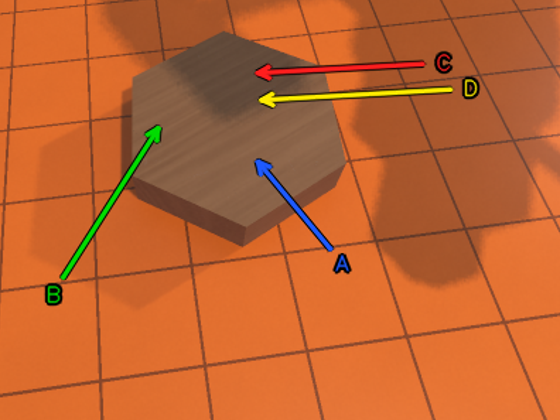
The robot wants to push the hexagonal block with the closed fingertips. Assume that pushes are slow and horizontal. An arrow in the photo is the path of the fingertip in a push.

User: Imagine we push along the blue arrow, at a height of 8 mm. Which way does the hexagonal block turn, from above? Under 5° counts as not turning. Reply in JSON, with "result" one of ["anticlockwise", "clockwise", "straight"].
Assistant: {"result": "straight"}

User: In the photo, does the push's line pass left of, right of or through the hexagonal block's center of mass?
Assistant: Through it

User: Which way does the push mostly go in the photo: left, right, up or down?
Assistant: up

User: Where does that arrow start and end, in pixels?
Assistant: From [330, 248] to [258, 161]
